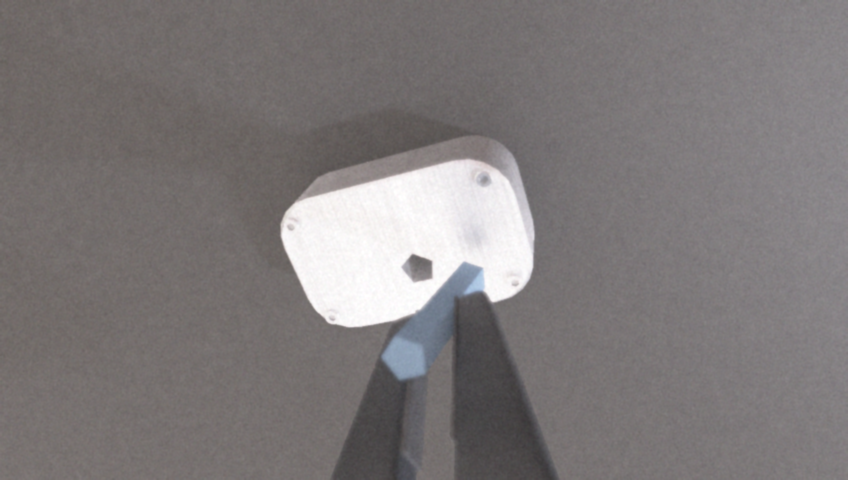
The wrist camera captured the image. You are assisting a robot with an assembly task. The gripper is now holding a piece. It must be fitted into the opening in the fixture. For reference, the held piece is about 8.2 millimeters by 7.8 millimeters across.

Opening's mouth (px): x=417, y=269
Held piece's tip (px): x=470, y=277
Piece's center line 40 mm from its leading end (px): x=410, y=351
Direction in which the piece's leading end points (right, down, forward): [0.32, -0.27, 0.91]
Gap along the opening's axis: 8.4 mm
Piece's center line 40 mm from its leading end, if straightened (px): x=445, y=391
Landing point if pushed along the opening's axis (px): x=473, y=260
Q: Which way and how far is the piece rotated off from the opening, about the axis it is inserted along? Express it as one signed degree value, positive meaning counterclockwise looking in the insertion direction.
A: +8°
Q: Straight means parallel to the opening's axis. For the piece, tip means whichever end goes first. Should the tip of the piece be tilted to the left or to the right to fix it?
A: The tip should be tilted to the left.
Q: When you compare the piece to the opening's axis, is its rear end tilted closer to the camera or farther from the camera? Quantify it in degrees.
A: Closer, 8 deg
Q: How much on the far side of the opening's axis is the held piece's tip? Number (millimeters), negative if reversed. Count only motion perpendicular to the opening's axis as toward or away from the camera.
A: -7.1
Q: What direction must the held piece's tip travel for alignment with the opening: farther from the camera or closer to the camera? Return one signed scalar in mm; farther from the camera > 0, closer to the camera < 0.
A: 7.1
